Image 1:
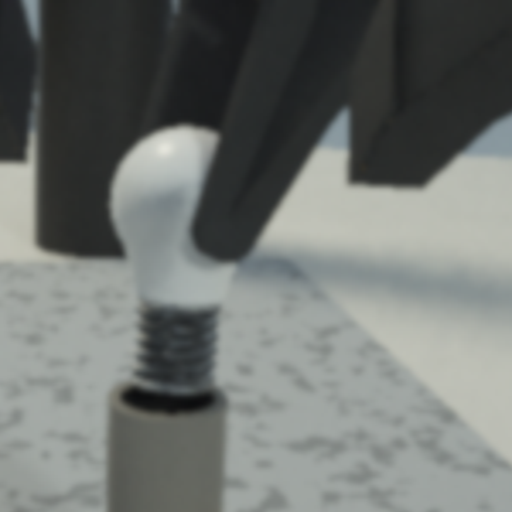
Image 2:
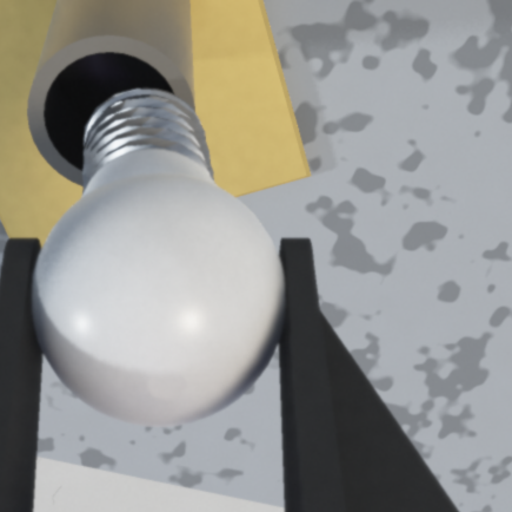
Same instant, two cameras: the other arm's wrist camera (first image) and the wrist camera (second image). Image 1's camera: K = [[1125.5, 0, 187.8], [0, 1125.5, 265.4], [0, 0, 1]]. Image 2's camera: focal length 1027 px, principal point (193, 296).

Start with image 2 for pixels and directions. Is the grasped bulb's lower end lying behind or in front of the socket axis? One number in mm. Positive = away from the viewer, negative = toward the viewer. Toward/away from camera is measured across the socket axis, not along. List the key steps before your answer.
Image 2: leading end at (144, 141), socket at (111, 117)
Image 1: leading end at (172, 383), socket at (167, 397)
Let g be the gap along the axis, d the offset away from image 2's camera, and s the offset to the right in image 2
s ≈ 4.7 mm
In image 2 it looks 2.5 mm out along the axis: 0.4 g + 0.91 d - 0.04 s = 2.5
In image 1 it looks 2.8 mm out along the axis: 0.93 g + 0.12 d + 0.33 s = 2.8
Solving: g = 1.0 mm, d = 2.5 mm
Final answer: 2.5

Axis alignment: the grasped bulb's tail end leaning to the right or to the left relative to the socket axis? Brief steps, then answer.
Leading end at (144, 141)
30 mm back along its center line: (156, 272)
If it were straight, that would be at (138, 255)
The difference has a component of 19.8 px to the right
At about 8.86 px/mm, that's 19.8 / 8.86 = 2.2 mm
Its tail end leans asin(2.2 / 30) = 4° that way, so its leading end points to the left
Final answer: Right

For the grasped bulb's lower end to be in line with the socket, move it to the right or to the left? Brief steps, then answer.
Leading end at (144, 141), socket at (111, 117)
Gap along the axis ≈ 0.9 mm
Pushed straight in, it lands at (144, 138)
Its miss has a component of 34.7 px to the right
Scale that way ≈ 7.35 px/mm
Offset = 34.7 / 7.35 = 4.7 mm
Final answer: Left

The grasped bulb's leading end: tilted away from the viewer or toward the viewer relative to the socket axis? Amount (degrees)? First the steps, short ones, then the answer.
Leading end at (144, 141)
30 mm back along its center line: (156, 272)
If it were straight, that would be at (138, 255)
The difference has a component of 16.3 px away from the viewer
At about 7.56 px/mm, that's 16.3 / 7.56 = 2.2 mm
Its tail end leans asin(2.2 / 30) = 4° that way, so its leading end points toward the viewer
Final answer: Toward, 4°

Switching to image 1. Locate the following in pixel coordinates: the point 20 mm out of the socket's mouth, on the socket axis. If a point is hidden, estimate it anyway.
(170, 295)

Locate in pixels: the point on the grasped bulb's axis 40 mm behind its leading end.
(187, 175)

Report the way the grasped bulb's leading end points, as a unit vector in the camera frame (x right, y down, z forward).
[-0.07, 0.99, 0.15]

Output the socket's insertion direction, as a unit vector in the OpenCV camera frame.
[-0.03, 0.97, 0.24]

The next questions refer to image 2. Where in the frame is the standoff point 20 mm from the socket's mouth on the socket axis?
(103, 185)

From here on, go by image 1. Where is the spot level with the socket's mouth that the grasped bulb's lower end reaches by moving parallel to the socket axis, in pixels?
(172, 387)

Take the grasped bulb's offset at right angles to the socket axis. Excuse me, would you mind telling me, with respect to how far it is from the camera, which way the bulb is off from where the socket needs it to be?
Too far from the camera
